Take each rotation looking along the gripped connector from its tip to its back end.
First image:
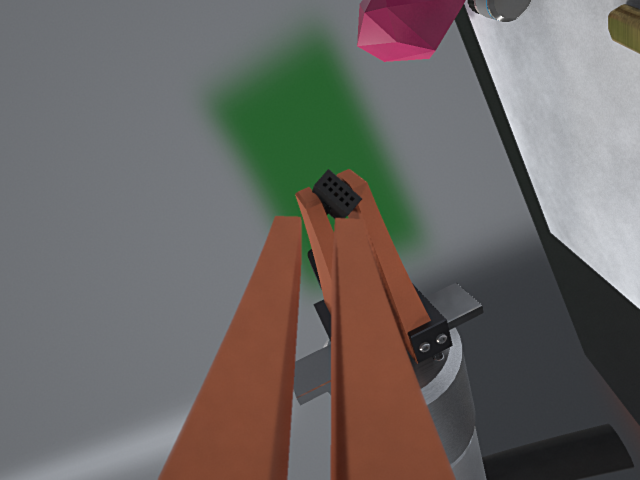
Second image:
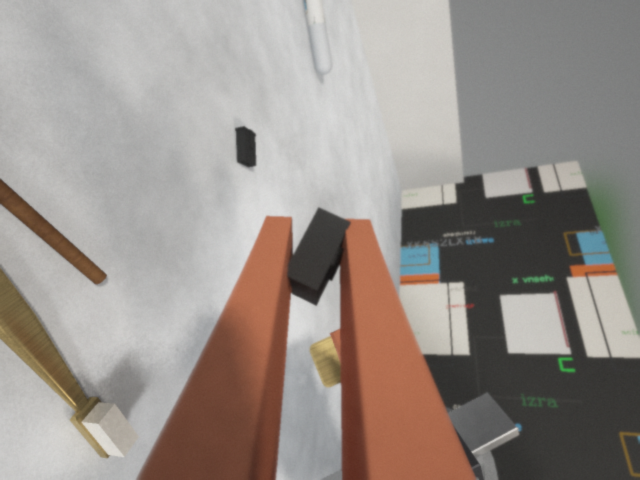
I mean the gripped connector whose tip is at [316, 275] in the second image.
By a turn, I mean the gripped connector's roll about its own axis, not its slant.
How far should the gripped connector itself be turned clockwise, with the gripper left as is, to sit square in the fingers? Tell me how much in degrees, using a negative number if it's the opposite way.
24
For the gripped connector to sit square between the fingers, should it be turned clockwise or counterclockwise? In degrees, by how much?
24 deg clockwise
